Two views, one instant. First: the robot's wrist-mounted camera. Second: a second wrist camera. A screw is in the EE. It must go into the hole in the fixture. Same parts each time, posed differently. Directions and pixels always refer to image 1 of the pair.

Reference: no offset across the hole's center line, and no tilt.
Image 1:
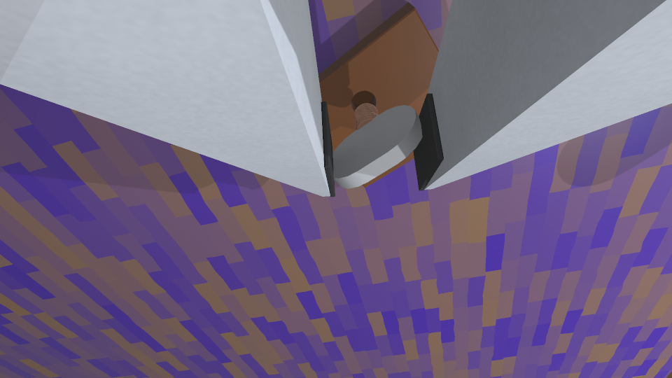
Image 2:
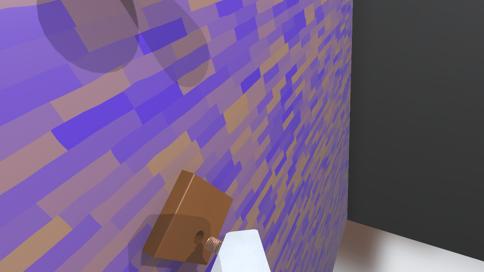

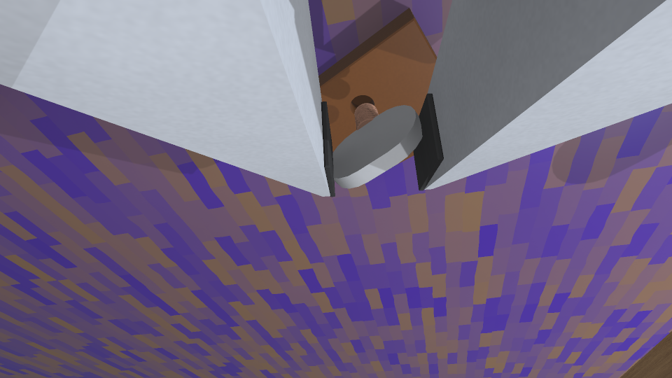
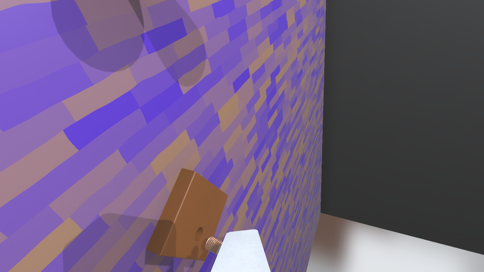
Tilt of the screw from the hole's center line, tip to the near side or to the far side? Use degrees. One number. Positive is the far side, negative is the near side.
6
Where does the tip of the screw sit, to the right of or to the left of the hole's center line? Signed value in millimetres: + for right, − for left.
1.1
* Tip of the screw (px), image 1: (366, 113)
